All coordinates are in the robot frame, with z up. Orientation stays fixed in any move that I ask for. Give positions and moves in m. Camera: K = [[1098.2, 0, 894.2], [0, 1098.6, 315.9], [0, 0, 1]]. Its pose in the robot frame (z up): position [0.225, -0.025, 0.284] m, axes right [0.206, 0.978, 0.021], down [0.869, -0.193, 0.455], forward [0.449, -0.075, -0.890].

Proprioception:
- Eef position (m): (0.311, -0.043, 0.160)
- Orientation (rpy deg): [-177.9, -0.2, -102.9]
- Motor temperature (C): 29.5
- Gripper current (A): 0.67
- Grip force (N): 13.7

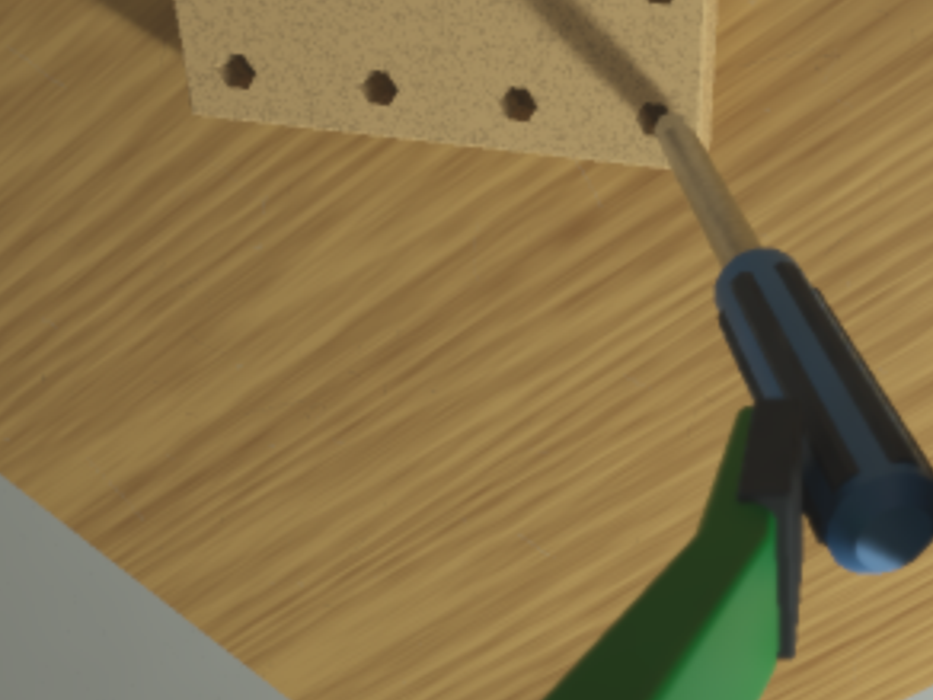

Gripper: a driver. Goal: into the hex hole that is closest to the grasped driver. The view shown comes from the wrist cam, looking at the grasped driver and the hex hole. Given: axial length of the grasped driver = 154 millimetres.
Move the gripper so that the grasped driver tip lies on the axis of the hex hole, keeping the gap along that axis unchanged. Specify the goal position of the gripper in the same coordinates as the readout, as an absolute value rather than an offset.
(0.309, -0.048, 0.160)
